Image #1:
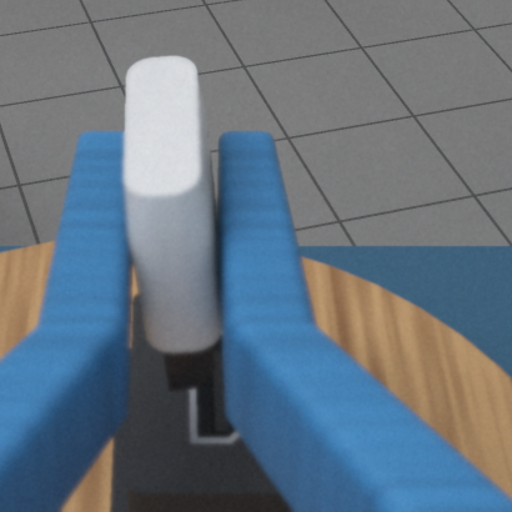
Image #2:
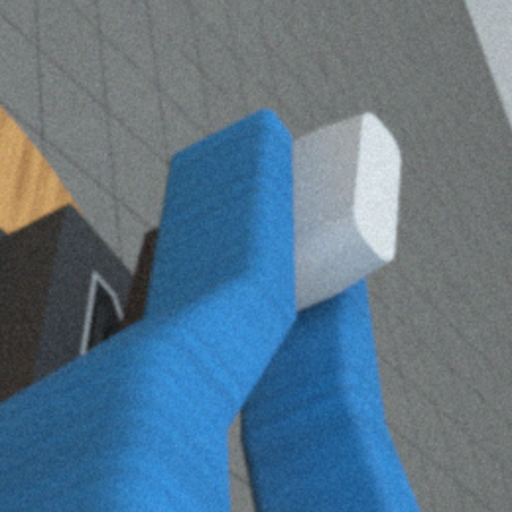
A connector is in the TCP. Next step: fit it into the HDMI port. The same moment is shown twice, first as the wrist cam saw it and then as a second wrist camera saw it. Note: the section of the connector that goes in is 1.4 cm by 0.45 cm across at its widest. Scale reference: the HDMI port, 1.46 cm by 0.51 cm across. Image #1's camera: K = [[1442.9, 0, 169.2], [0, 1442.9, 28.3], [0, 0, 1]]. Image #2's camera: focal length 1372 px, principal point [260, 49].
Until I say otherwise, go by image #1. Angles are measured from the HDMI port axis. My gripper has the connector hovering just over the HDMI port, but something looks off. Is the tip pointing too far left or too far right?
Too far right.
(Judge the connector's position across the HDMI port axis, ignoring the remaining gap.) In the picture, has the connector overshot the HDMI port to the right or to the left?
It has overshot to the left.
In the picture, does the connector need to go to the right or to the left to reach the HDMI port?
It needs to go to the right.
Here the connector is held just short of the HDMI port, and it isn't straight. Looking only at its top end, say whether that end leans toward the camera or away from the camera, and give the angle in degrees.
Toward the camera, 9°
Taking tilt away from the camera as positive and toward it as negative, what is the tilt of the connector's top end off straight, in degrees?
-9°
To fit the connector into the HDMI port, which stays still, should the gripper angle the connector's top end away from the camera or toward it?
Angle the top end 9 degrees away from the camera.
